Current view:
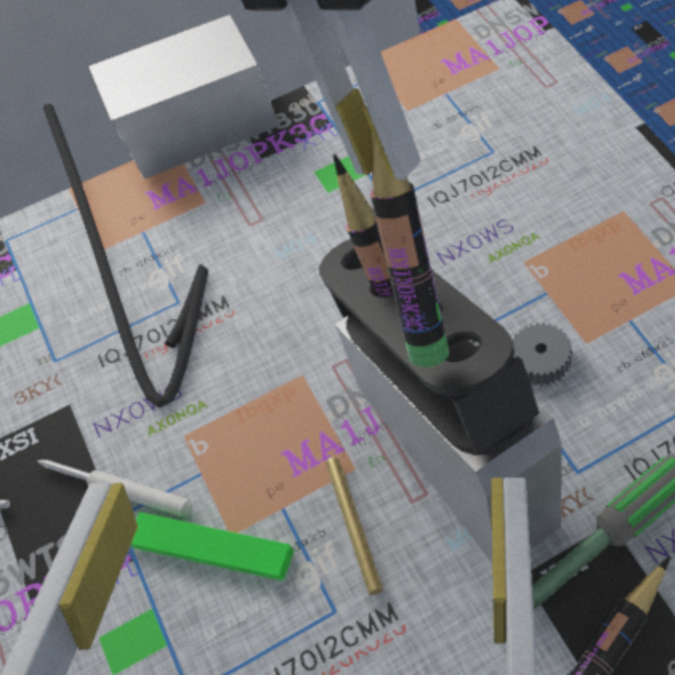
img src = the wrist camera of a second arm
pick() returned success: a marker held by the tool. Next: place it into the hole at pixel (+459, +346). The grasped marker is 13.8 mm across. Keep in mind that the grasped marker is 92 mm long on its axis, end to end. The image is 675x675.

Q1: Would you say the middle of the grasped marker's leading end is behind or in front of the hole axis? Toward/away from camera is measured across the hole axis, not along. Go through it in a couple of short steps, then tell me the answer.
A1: Leading end at (429, 357), hole at (459, 346)
Gap along the axis ≈ 8.7 mm
Pushed straight in, it lands at (437, 375)
Its miss has a component of 18.9 px toward the viewer
Scale that way ≈ 1.8 px/mm
Offset = 18.9 / 1.8 = 10.5 mm
Final answer: In front
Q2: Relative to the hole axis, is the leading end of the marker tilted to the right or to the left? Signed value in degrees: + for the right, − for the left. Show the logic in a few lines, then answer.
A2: Leading end at (429, 357)
50 mm back along its center line: (400, 226)
If it were straight, that would be at (381, 242)
The difference has a component of 22.9 px to the right
At about 3.2 px/mm, that's 22.9 / 3.2 = 7.2 mm
Its back end leans asin(7.2 / 50) = 8° that way, so its leading end points to the left
Final answer: -8
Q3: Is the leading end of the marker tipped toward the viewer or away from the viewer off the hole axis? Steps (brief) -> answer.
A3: Leading end at (429, 357)
50 mm back along its center line: (400, 226)
If it were straight, that would be at (381, 242)
The difference has a component of 10.6 px away from the viewer
At about 1.69 px/mm, that's 10.6 / 1.69 = 6.3 mm
Its back end leans asin(6.3 / 50) = 7° that way, so its leading end points toward the viewer
Final answer: Toward
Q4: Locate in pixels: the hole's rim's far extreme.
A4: (454, 334)
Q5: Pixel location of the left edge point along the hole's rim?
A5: (440, 353)
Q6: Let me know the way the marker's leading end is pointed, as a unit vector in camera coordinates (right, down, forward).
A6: [0.15, 0.82, 0.55]
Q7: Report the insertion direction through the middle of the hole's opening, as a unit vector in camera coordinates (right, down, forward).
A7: [0.25, 0.70, 0.67]
